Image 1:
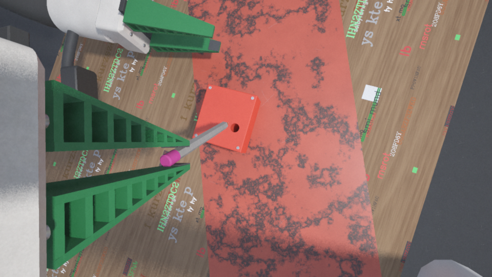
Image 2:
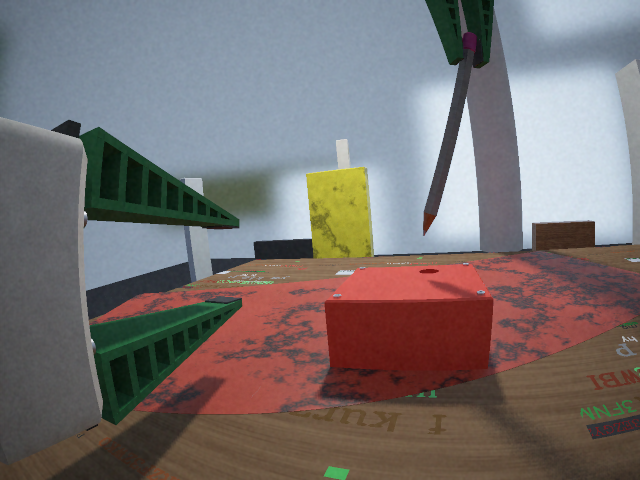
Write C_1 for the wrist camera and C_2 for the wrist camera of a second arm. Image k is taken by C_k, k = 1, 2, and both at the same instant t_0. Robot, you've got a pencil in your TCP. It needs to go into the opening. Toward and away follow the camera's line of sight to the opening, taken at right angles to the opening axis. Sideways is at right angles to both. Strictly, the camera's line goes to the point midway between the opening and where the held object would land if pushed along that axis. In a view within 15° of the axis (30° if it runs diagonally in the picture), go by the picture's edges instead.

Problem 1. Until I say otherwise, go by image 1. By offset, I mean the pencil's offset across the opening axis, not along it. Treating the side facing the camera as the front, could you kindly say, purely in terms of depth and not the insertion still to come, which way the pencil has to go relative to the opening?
Toward the front
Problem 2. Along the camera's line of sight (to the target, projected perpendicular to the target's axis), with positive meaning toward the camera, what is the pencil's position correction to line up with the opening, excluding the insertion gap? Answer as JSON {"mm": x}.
{"mm": 4}
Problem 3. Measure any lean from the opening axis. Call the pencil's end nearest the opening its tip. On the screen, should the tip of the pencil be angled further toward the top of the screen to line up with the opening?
No
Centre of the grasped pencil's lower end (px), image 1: x=228, y=122
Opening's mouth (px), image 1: x=234, y=127
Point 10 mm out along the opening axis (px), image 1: x=233, y=126
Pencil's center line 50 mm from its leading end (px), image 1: x=213, y=131
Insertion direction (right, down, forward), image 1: [0.20, 0.08, 0.98]
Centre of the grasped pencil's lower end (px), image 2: x=423, y=235
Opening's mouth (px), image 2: x=428, y=271
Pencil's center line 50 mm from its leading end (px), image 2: x=444, y=159
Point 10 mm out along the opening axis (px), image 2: x=428, y=256
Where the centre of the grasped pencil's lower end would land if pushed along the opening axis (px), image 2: x=424, y=272
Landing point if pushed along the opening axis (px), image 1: x=232, y=125
